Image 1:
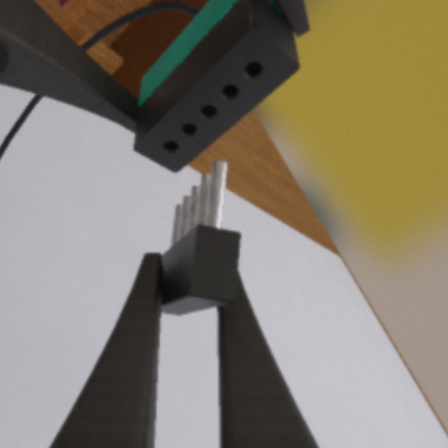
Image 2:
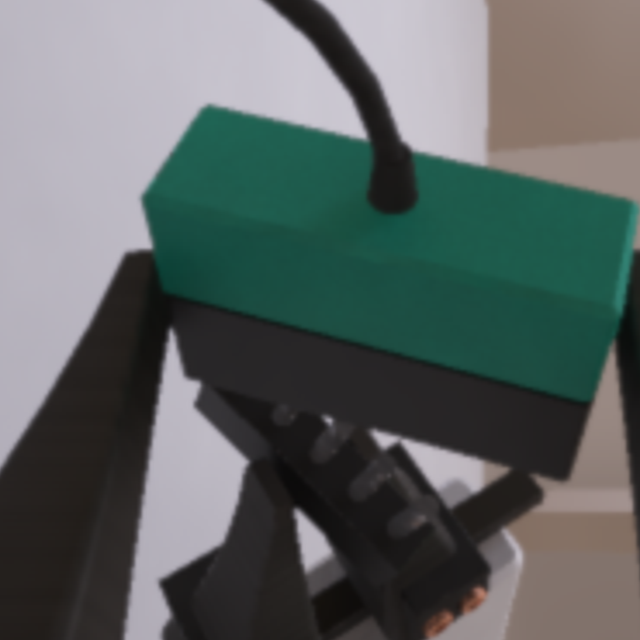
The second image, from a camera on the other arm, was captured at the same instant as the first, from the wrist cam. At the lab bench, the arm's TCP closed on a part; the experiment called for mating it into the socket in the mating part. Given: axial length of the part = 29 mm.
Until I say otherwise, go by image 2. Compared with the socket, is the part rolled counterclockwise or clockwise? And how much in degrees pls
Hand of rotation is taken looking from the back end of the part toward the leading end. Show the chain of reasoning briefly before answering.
Across its leading end, its midline runs from (254, 337) to (436, 514)
Matched to the socket, that would run from (227, 374) to (457, 473)
So it's rolled about 22° counterclockwise
=> Counterclockwise, 22°
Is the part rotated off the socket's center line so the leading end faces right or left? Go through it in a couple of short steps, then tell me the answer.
Leading end at (343, 424)
20 mm back along its center line: (313, 461)
If it were straight, that would be at (346, 492)
The difference has a component of 33.5 px left
At about 6.49 px/mm, that's 33.5 / 6.49 = 5.2 mm
Its back end leans asin(5.2 / 20) = 15° that way, so its leading end points right
=> Right
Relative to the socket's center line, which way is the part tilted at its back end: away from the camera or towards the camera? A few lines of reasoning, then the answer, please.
Leading end at (343, 424)
20 mm back along its center line: (313, 461)
If it were straight, that would be at (346, 492)
The difference has a component of 27.6 px away from the camera
At about 5.98 px/mm, that's 27.6 / 5.98 = 4.6 mm
Its back end leans asin(4.6 / 20) = 13° that way, so its leading end points towards the camera
=> Away
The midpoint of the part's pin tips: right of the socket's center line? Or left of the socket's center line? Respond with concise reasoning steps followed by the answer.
Leading end at (343, 424), socket at (387, 374)
Gap along the axis ≈ 19.1 mm
Pushed straight in, it lands at (341, 344)
Its miss has a component of 46.7 px left
Scale that way ≈ 8.12 px/mm
Offset = 46.7 / 8.12 = 5.8 mm
=> Left
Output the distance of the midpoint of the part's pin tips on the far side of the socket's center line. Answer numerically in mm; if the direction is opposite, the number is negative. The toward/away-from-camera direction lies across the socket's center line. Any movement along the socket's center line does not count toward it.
+4.5
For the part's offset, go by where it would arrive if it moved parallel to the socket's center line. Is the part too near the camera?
No
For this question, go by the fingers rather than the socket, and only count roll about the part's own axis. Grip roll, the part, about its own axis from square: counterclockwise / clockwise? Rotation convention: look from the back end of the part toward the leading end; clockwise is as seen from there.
Clockwise
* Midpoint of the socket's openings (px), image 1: (208, 112)
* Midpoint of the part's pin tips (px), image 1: (197, 187)
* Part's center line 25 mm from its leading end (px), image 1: (185, 291)
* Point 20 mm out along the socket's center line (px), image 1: (208, 171)
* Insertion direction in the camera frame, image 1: [0.02, -0.81, 0.59]
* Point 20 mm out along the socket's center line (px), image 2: (385, 456)
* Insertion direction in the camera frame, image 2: [0.04, -0.69, -0.72]
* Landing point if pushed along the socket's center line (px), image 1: (198, 132)
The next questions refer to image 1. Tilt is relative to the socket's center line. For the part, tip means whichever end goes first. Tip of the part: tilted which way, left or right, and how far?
6° to the right
